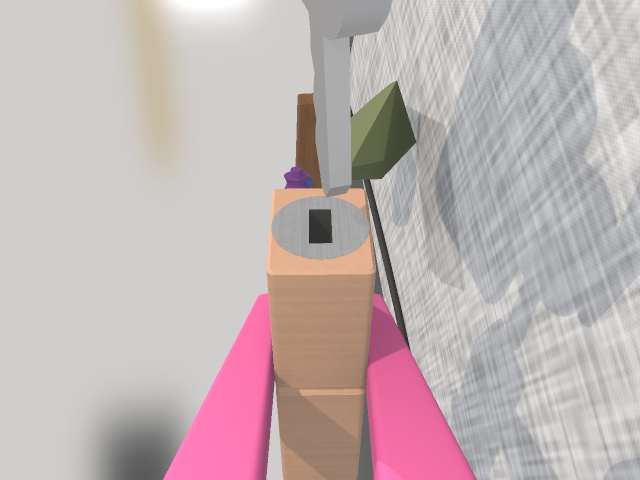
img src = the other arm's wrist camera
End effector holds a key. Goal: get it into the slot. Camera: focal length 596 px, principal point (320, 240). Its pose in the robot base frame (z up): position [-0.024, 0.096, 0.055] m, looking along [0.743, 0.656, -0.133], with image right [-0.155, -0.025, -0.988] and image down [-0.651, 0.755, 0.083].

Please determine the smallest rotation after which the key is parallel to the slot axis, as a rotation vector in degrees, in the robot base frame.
[3, 0, 2]

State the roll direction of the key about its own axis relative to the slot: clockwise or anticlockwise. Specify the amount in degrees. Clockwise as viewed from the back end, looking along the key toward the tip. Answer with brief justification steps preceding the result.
Across its tip, its midline runs from (324, 192) to (344, 188)
Matched to the slot, that would run from (323, 191) to (344, 190)
So it's rolled about 13° anticlockwise
Answer: Anticlockwise, 13 deg

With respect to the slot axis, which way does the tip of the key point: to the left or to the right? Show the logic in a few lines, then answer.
Tip at (334, 190)
20 mm back along its center line: (327, 23)
If it were straight, that would be at (337, 19)
The difference has a component of 10.3 px to the left
At about 10.68 px/mm, that's 10.3 / 10.68 = 1.0 mm
Its back end leans asin(1.0 / 20) = 3° that way, so its tip points to the right
Answer: Right

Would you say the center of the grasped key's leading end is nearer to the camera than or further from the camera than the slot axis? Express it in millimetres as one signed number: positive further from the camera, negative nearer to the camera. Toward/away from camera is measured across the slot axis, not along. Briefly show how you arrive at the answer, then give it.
Tip at (334, 190), slot at (320, 225)
Gap along the axis ≈ 6.3 mm
Pushed straight in, it lands at (333, 231)
Its miss has a component of 5.5 px nearer to the camera
Scale that way ≈ 5.2 px/mm
Offset = 5.5 / 5.2 = 1.1 mm
Answer: -1.1

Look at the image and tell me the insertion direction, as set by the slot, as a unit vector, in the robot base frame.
[0.00, 1.00, -0.02]

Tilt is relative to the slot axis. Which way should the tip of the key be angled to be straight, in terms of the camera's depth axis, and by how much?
Toward the camera, 2°
